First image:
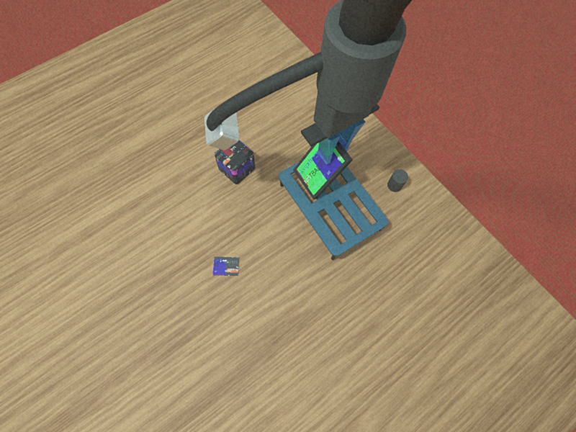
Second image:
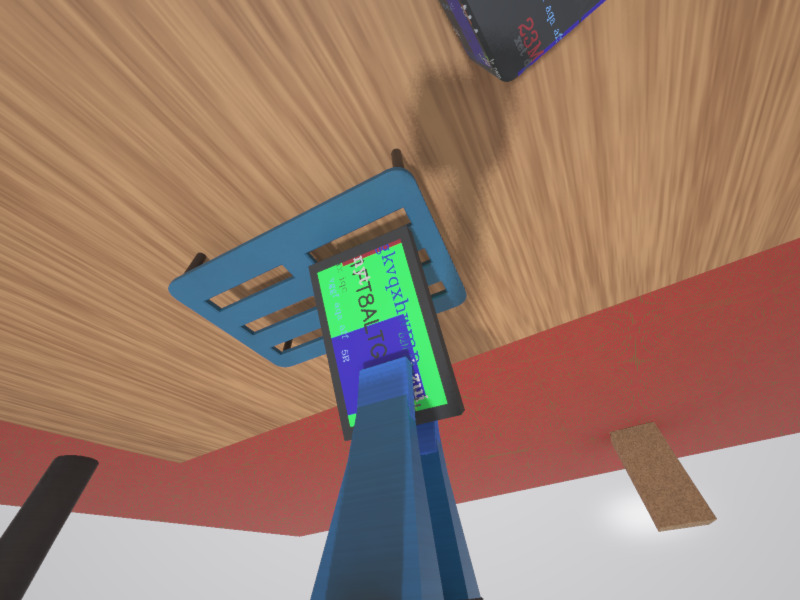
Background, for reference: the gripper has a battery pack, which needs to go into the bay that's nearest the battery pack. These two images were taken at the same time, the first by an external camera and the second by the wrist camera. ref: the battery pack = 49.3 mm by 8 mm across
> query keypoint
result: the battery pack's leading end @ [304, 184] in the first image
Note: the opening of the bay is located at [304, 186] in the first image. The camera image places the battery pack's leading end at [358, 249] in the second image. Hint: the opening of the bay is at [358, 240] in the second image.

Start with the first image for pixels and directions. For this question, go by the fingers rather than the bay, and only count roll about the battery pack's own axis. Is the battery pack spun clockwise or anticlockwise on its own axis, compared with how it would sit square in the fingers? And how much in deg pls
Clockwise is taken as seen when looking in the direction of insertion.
1° clockwise
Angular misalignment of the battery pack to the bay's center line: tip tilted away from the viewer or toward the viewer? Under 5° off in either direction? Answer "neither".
toward
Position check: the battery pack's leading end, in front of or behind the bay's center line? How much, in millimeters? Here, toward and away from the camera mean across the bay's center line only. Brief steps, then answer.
The first image: tip at [304, 184], bay at [304, 186]
The second image: tip at [358, 249], bay at [358, 240]
Let g be the gap along the axis, d the offset away from the first image's camera, and s the offset to the right in the first image
s ≈ 0.6 mm
In the first image it looks 3.1 mm out along the axis: 0.44 g + 0.9 d = 3.1
In the second image it looks 3.7 mm out along the axis: 0.56 g + 0.08 d + 0.83 s = 3.7
Solving: g = 5.6 mm, d = 0.7 mm
Answer: 0.7 mm behind
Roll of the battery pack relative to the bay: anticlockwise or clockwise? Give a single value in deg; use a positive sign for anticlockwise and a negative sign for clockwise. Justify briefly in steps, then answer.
Across its tip, its midline runs from [294, 169] to [315, 199]
Matched to the bay, that would run from [294, 169] to [315, 199]
So it's rolled about 0°
Answer: 0
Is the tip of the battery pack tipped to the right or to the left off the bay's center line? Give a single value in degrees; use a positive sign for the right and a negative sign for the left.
-26
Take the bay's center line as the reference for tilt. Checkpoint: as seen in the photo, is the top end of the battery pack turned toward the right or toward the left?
right
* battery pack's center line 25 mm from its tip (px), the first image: [315, 172]
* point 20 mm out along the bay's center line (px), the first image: [305, 179]
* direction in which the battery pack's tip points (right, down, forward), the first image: [-0.49, 0.55, 0.68]
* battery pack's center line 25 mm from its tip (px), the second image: [372, 301]
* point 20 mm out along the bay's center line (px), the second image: [356, 268]
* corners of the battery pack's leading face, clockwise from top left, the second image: [308, 266], [405, 224], [411, 231], [318, 270]
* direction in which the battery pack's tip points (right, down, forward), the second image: [-0.26, -0.94, 0.22]
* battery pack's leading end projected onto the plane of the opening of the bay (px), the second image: [359, 241]
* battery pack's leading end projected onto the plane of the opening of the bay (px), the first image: [304, 186]
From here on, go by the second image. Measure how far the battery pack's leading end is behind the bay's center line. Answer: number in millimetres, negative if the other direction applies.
0.7
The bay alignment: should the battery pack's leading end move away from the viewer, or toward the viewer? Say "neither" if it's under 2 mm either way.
neither
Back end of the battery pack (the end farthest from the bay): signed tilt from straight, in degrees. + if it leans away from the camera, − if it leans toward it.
29°
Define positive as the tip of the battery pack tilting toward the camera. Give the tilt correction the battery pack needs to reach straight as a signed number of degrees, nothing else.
-29
